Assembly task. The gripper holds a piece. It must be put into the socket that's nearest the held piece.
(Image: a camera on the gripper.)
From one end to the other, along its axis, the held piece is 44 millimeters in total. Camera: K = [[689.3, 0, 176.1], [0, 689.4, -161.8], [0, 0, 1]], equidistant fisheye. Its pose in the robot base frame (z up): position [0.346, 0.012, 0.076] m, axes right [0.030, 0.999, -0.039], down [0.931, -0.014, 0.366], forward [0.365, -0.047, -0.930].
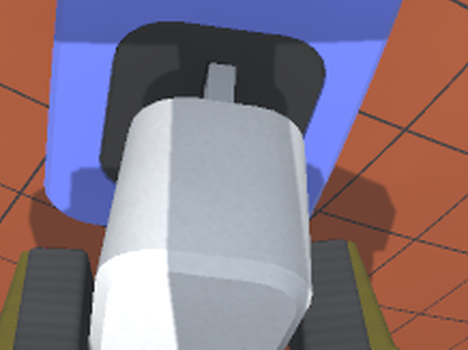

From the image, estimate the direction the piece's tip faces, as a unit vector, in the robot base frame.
[0.01, 0.06, -1.00]
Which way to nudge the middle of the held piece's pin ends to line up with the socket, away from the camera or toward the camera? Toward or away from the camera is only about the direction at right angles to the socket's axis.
Away
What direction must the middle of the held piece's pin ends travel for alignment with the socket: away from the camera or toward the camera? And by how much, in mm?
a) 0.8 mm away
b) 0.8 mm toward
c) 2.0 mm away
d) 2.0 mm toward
c
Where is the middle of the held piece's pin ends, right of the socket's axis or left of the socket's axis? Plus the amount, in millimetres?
Right, 0.4 mm
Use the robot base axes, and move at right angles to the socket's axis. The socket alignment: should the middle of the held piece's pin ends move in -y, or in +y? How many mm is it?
-y, 0.4 mm
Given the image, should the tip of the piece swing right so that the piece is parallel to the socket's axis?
No
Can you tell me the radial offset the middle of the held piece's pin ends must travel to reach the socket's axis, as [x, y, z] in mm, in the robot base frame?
[2.0, -0.4, 0.0]
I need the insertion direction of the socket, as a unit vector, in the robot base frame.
[0.00, 0.00, -1.00]
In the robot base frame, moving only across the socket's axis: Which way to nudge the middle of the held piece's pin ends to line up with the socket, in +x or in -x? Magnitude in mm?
+x, 2.0 mm
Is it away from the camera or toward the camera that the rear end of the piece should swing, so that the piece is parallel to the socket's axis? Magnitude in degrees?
Away, 1°
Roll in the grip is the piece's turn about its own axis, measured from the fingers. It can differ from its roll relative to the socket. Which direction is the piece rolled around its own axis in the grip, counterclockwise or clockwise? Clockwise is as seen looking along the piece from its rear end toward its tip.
Clockwise
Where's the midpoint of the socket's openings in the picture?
[206, 126]
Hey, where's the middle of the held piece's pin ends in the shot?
[208, 124]
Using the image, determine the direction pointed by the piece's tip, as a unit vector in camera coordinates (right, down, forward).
[0.10, -0.36, 0.93]
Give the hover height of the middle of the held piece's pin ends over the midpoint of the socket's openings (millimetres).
1.6 mm
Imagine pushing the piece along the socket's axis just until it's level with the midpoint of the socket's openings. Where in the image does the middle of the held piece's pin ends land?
[208, 118]
